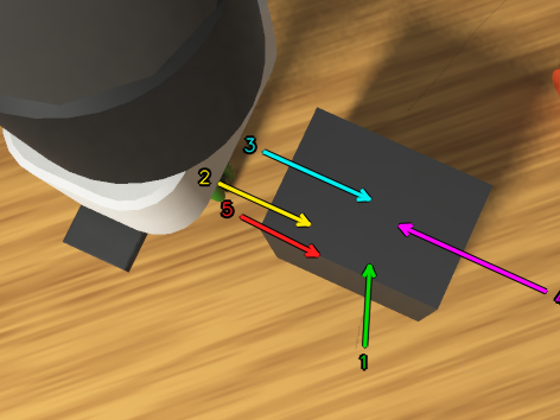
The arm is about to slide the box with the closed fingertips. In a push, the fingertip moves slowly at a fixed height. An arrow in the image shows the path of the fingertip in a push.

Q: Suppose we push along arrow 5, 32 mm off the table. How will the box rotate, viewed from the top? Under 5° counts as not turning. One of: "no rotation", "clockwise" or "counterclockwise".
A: counterclockwise
